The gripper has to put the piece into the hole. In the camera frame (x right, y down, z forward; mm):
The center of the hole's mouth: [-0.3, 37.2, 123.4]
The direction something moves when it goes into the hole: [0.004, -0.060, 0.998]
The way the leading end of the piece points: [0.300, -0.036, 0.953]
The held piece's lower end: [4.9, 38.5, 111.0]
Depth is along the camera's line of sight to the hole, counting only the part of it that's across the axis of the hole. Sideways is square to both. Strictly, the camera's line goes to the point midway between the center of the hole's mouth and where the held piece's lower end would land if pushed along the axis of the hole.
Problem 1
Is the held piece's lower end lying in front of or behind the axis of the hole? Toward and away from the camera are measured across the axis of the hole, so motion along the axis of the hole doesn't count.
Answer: behind

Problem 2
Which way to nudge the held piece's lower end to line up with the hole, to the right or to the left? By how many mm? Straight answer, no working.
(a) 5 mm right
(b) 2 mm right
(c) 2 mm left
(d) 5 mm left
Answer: d

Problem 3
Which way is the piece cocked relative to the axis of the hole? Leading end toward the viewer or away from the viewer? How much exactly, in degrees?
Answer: 2° away

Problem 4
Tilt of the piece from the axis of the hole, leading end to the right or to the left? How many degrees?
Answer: 17° right
